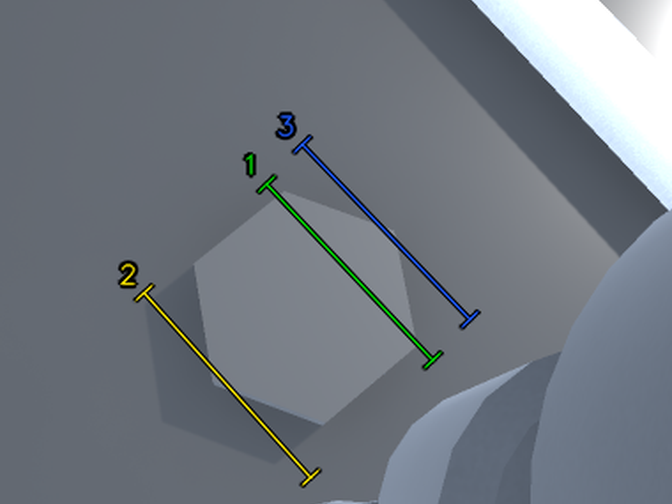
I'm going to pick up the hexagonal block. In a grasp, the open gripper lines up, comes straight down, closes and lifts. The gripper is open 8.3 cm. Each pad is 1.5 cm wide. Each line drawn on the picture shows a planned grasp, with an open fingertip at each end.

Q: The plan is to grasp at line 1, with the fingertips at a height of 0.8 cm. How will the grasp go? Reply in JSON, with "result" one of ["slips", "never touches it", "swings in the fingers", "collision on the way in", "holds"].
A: {"result": "holds"}
